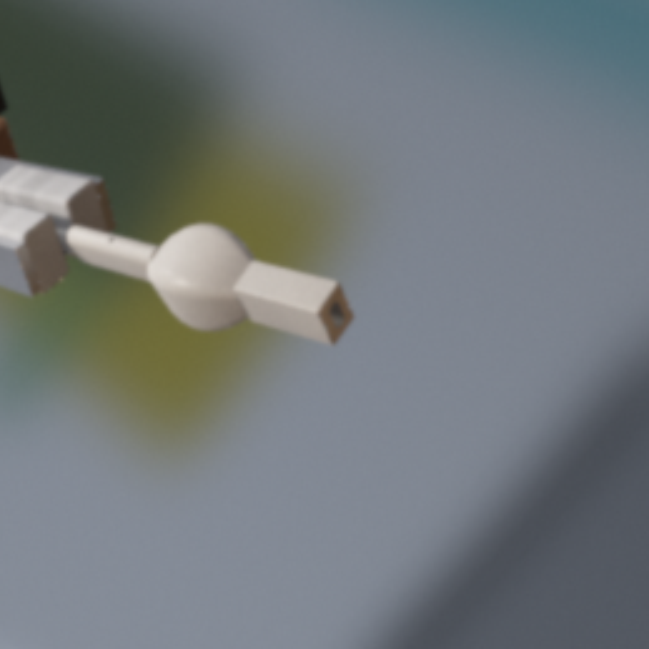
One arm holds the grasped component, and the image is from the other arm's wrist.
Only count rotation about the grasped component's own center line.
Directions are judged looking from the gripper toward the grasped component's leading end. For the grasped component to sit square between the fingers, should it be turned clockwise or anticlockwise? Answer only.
Anticlockwise

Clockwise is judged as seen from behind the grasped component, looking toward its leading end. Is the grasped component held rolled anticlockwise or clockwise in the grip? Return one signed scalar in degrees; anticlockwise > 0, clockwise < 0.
-19
